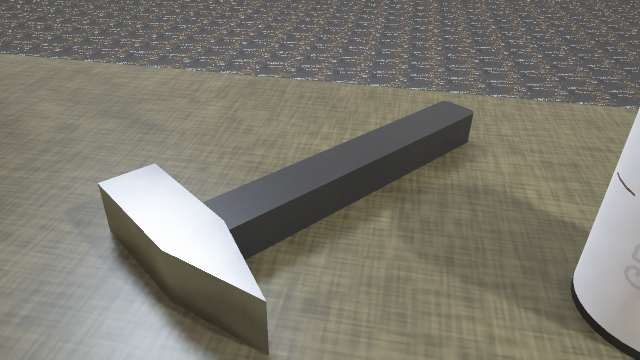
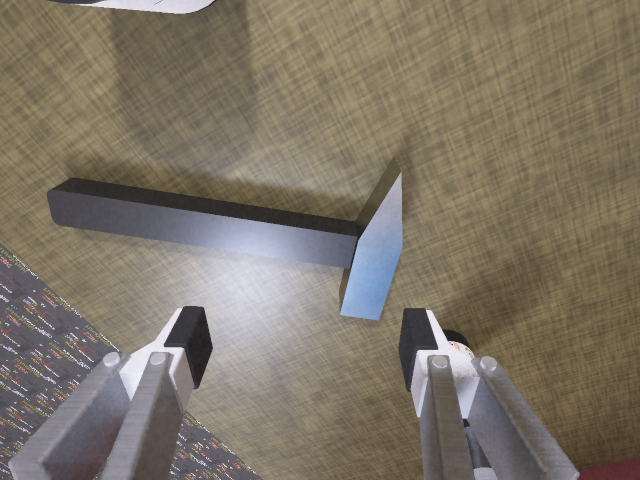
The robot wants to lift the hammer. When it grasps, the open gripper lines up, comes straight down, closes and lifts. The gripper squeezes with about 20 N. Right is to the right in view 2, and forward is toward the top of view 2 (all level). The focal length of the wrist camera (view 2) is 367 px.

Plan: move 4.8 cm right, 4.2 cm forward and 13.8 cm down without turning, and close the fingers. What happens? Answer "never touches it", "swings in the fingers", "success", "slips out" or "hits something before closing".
never touches it

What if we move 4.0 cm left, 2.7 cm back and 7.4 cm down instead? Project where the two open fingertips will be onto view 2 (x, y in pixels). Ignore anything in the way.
(184, 274) and (308, 274)

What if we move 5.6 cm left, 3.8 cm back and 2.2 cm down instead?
(122, 351) and (272, 353)

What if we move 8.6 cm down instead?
(249, 227) and (376, 227)

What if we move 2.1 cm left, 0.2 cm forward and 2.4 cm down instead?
(177, 286) and (345, 287)

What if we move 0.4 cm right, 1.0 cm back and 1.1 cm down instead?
(229, 326) and (404, 327)

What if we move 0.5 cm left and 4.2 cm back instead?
(212, 396) and (379, 398)

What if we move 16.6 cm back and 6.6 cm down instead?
(265, 426) and (362, 427)

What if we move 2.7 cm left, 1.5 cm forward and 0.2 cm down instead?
(134, 292) and (331, 294)
